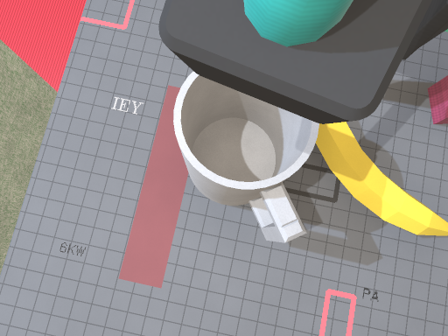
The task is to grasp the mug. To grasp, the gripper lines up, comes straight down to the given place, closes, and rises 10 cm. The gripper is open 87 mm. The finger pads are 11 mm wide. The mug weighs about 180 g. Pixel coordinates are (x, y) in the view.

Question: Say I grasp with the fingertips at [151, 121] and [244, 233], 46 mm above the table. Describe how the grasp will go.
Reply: A finger catches its edge, and pushes it aside.
